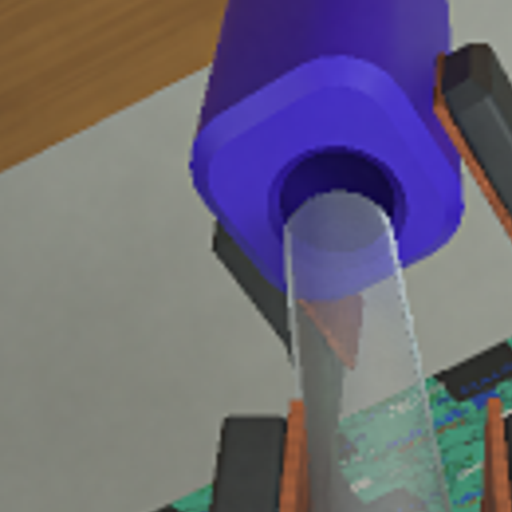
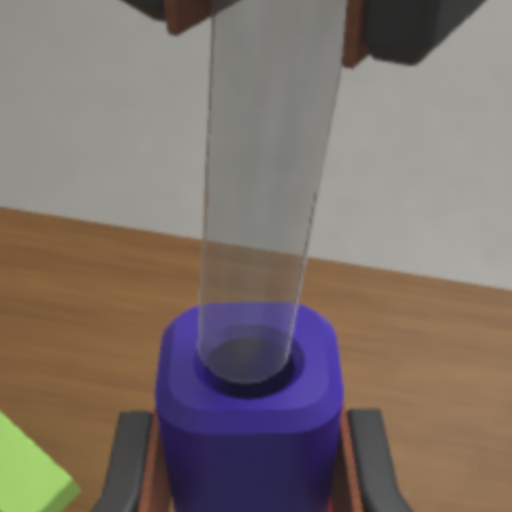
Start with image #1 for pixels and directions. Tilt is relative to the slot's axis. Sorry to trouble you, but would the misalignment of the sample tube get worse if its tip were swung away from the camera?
Yes
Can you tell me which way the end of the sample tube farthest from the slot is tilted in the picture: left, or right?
Right
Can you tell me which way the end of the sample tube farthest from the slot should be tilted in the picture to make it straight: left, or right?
Left
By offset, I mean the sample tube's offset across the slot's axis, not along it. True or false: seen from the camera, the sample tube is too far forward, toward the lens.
False
